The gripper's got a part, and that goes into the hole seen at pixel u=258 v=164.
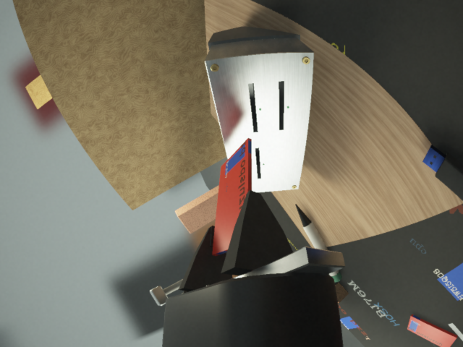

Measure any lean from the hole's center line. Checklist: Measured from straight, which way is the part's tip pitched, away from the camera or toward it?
The tip is pitched 4° toward the camera.

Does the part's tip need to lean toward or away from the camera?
It needs to lean away from the camera.

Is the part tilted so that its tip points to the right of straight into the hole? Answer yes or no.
yes

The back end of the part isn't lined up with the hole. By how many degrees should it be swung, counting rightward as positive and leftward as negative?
+3°

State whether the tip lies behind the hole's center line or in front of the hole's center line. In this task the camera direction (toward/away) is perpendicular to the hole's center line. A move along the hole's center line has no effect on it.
in front

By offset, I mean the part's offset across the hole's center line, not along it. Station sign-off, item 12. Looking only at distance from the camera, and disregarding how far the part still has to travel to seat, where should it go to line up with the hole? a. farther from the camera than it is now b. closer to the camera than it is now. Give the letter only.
a

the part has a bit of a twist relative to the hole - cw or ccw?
cw

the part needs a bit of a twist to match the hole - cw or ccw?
ccw

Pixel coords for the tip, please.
[235, 153]

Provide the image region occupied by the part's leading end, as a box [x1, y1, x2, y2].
[221, 137, 251, 167]

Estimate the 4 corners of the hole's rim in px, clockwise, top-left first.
[254, 147], [259, 147], [261, 178], [257, 179]

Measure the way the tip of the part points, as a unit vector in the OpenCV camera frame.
[0.05, -0.81, 0.58]

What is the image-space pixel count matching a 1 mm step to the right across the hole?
1.1

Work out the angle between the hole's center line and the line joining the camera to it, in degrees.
48

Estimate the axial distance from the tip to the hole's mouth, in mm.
12

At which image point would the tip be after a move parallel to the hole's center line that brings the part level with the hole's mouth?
[235, 143]
